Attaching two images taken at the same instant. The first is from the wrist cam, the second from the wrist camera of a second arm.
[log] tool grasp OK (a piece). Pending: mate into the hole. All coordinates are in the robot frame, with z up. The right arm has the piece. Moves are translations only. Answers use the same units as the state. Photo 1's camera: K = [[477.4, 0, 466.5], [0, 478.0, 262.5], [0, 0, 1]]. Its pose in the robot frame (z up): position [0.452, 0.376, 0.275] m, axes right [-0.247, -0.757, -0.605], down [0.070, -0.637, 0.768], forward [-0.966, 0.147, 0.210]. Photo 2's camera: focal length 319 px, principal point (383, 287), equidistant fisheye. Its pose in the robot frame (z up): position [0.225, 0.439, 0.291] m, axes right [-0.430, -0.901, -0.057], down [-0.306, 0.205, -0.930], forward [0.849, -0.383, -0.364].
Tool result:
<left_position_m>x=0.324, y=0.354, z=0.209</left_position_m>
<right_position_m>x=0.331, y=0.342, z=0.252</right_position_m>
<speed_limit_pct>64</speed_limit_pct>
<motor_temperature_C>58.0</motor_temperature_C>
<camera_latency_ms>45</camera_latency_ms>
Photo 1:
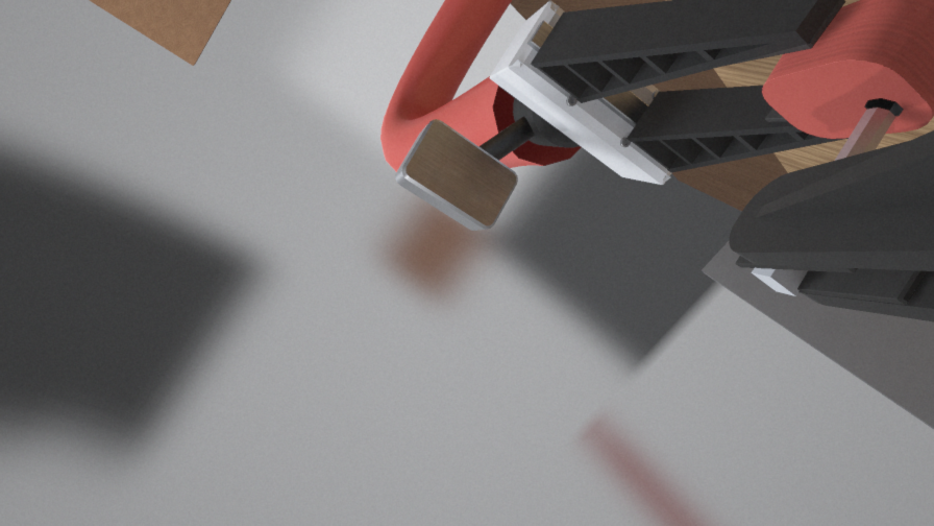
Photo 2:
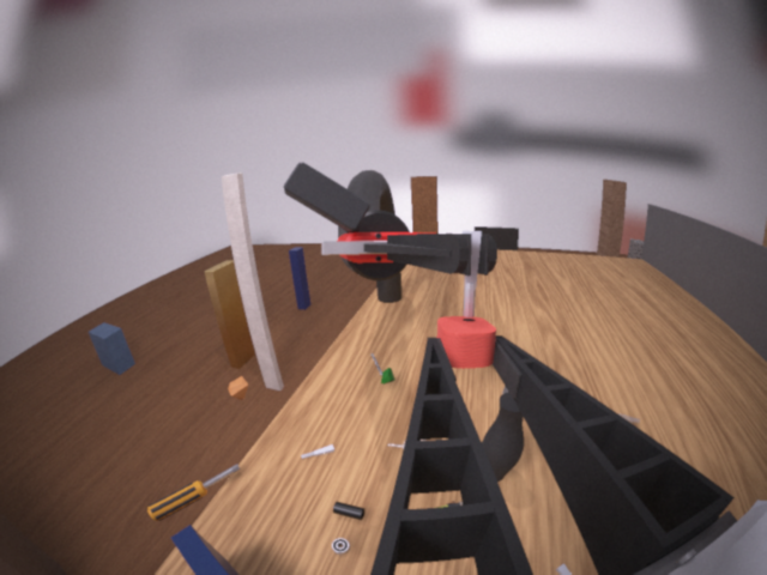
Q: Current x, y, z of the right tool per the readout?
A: x=0.331, y=0.342, z=0.252
